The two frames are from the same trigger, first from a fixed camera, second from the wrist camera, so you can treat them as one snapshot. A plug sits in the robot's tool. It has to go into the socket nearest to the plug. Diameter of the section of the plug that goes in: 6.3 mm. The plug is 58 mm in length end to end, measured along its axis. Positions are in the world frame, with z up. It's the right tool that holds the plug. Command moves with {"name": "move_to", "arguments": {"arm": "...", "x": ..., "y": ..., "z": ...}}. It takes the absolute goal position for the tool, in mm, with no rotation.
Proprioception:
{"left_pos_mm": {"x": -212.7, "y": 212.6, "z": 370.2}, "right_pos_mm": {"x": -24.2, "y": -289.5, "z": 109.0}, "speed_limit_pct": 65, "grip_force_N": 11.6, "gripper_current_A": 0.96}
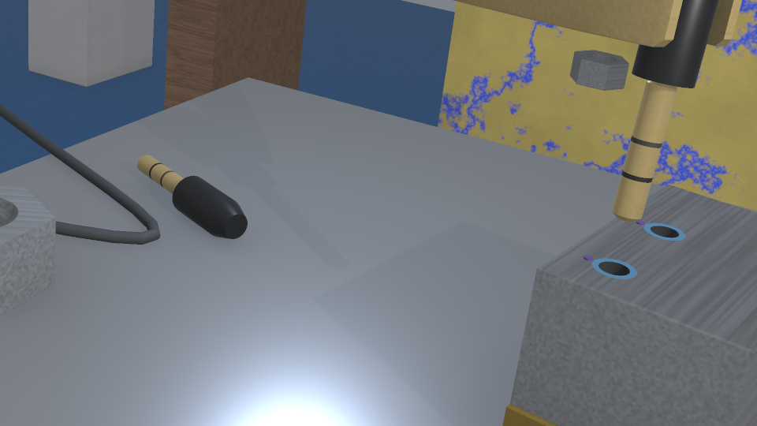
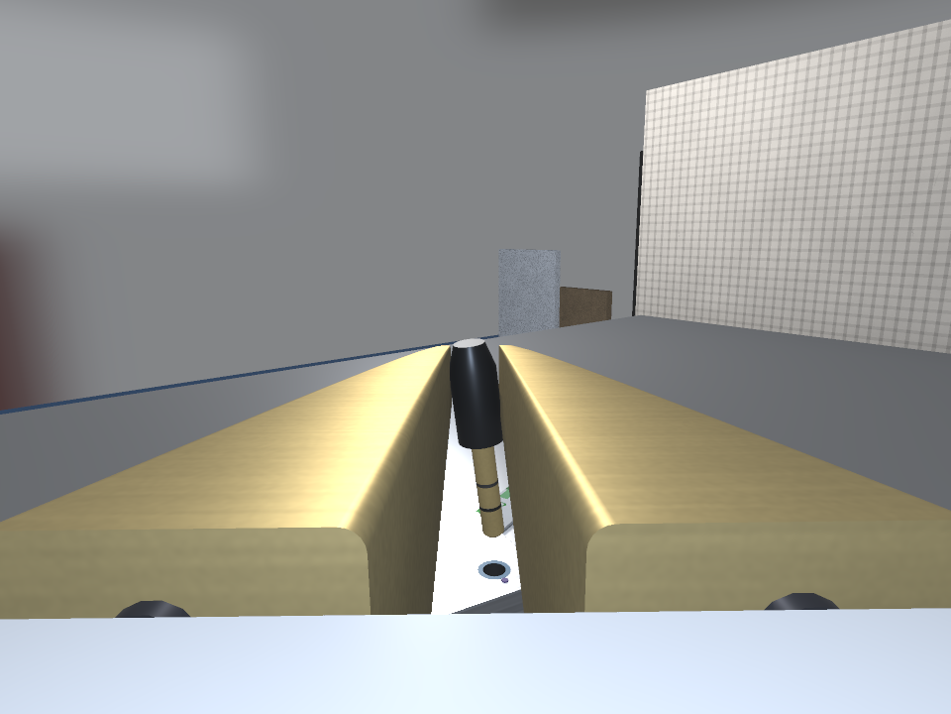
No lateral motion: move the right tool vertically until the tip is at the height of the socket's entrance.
{"name": "move_to", "arguments": {"arm": "right", "x": -24.2, "y": -289.5, "z": 97.2}}

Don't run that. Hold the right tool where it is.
{"name": "move_to", "arguments": {"arm": "right", "x": -24.2, "y": -289.5, "z": 109.0}}
